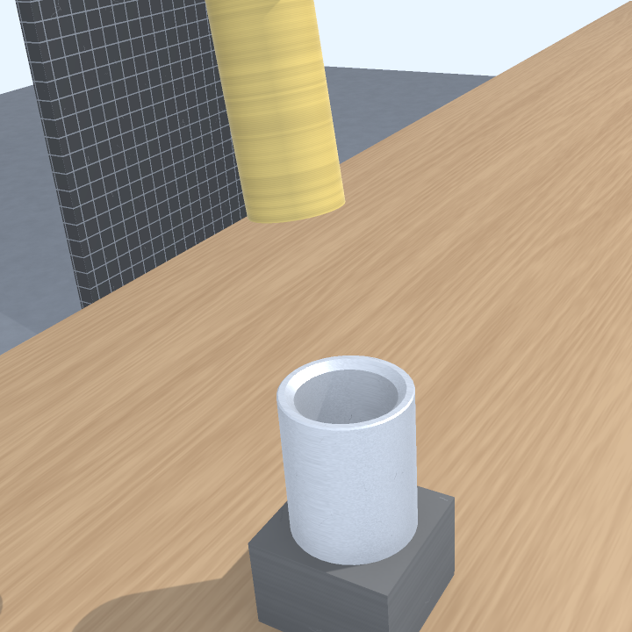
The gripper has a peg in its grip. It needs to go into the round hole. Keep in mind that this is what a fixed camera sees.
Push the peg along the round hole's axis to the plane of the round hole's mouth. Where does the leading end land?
[308, 357]
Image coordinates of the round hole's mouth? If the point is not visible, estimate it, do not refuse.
[345, 389]
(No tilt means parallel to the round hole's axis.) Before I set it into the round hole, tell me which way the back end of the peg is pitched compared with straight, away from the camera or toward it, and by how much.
Away from the camera by 8°
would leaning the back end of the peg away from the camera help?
no
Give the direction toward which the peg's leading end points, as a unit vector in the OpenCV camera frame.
[0.16, 0.93, 0.33]
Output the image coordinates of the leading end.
[296, 209]
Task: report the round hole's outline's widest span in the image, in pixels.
105 px
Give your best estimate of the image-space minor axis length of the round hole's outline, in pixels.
56 px
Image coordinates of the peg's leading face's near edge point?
[295, 220]
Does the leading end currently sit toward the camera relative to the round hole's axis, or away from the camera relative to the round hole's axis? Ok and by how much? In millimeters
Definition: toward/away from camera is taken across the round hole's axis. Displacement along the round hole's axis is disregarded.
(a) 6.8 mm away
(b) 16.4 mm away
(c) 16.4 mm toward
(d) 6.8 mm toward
b
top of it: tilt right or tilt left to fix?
right
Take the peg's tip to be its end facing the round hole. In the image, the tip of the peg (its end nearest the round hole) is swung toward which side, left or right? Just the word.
right
